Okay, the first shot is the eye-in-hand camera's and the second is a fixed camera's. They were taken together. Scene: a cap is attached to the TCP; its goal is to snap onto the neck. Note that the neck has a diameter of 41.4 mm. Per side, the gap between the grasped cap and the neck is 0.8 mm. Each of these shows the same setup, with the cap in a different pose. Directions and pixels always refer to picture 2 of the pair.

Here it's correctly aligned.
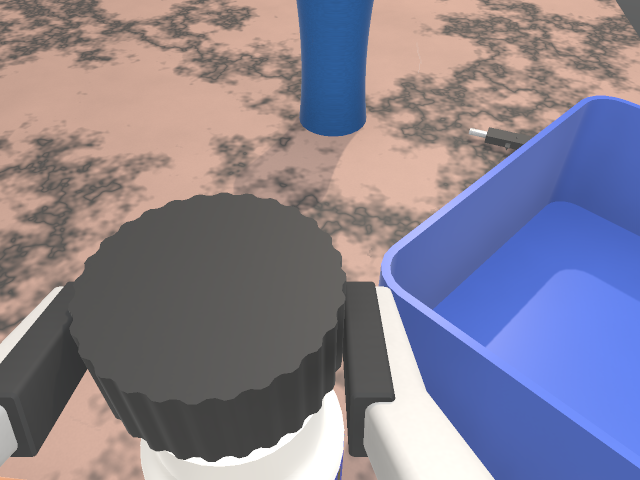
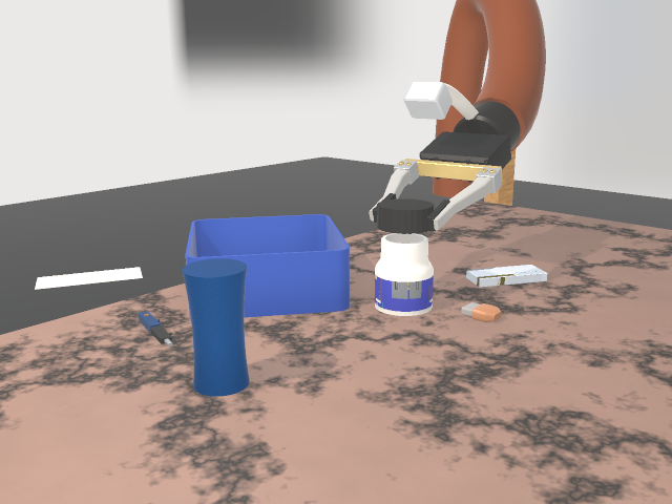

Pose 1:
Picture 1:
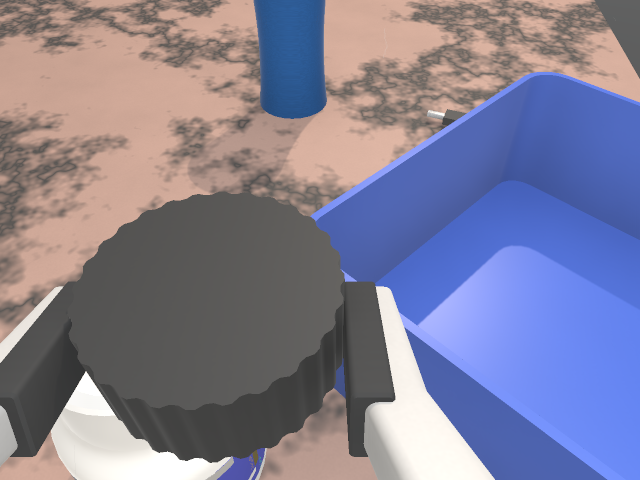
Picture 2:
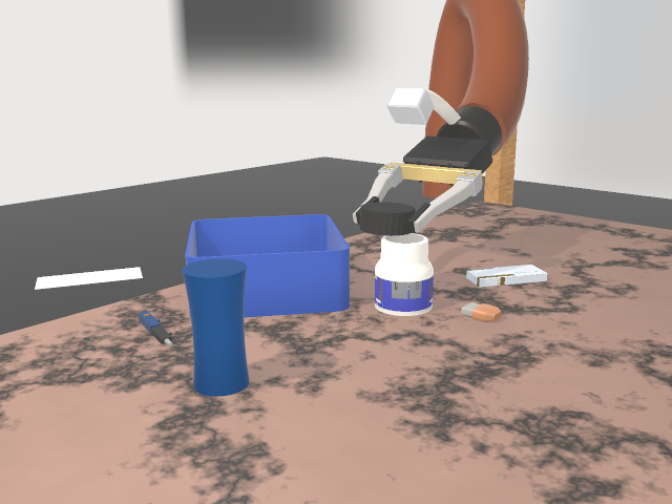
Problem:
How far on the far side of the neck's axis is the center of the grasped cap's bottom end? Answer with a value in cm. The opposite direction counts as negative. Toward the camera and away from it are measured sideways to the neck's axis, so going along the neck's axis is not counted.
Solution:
+1.73
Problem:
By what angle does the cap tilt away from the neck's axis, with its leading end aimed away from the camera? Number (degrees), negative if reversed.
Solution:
-1
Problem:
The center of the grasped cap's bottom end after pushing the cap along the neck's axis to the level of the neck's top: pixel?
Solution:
(386, 233)
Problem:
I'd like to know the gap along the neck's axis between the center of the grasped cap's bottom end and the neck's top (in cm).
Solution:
0.36 cm

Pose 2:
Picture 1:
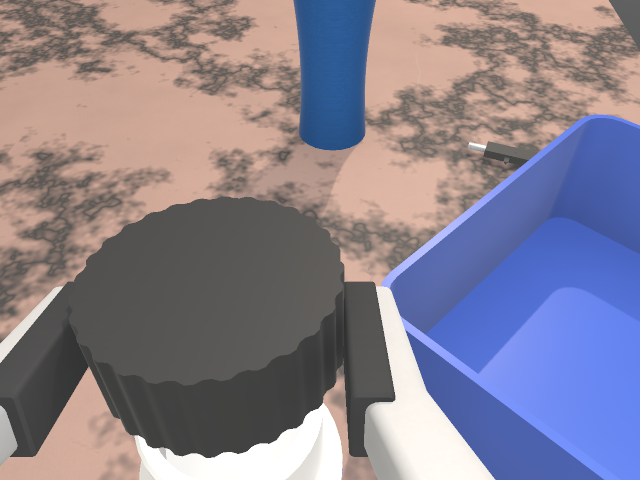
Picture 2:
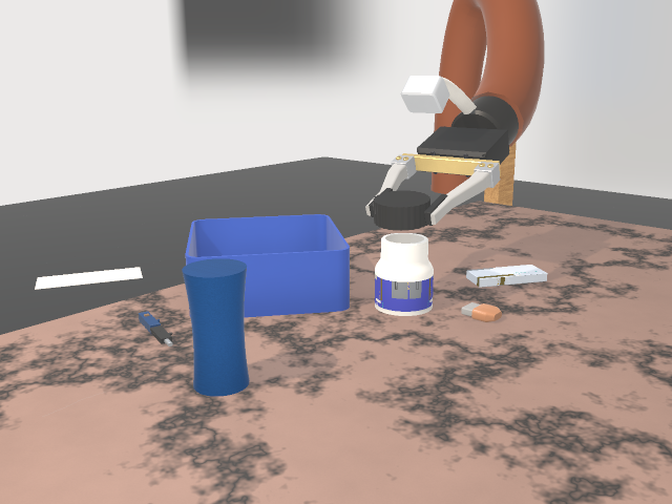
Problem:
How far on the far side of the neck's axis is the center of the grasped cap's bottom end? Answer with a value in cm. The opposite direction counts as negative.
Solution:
-0.34
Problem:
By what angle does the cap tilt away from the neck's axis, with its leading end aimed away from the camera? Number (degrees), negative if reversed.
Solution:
+6
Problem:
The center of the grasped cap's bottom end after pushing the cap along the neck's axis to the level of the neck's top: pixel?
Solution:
(401, 239)
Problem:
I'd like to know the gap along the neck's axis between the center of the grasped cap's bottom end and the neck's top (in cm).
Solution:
1.63 cm

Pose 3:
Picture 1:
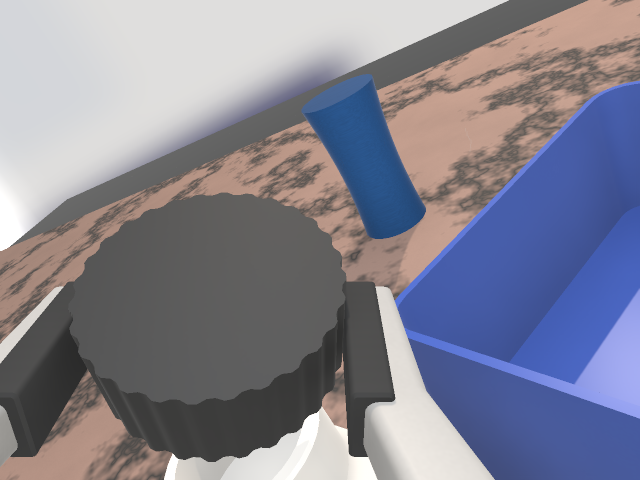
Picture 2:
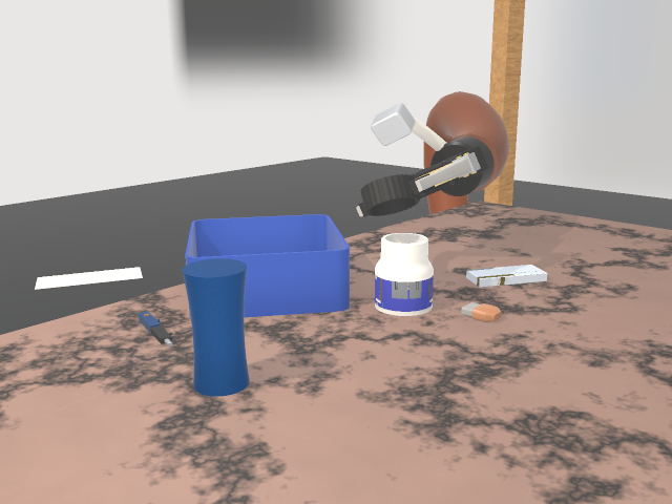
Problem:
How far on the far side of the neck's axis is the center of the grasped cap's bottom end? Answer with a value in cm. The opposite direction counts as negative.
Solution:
+0.62
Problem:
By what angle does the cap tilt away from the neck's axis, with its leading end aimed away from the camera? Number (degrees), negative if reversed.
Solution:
-28
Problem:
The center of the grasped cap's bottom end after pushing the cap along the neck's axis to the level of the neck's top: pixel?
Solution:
(392, 236)
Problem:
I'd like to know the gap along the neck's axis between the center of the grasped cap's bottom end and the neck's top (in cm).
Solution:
2.68 cm

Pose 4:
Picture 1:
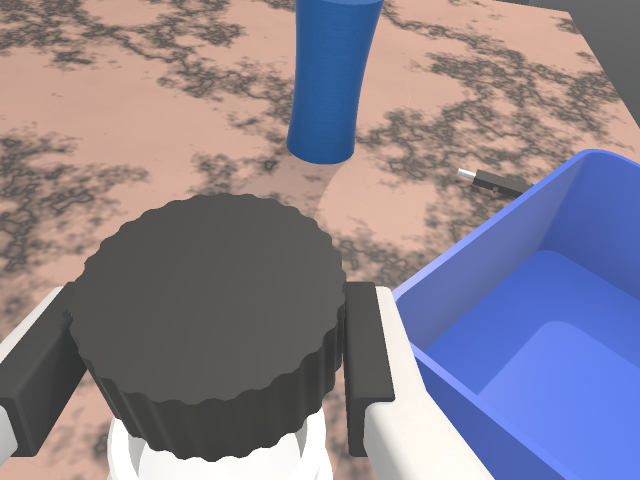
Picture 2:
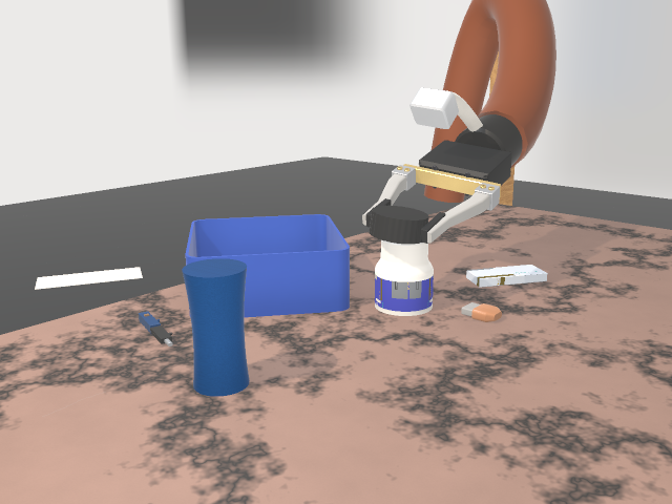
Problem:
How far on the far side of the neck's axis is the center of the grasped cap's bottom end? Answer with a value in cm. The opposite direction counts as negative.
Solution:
-1.31
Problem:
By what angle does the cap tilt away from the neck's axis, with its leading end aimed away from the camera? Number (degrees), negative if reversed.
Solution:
+1
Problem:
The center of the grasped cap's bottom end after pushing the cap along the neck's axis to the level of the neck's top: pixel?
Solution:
(397, 242)
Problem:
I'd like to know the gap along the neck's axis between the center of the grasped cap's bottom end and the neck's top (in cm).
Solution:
0.58 cm
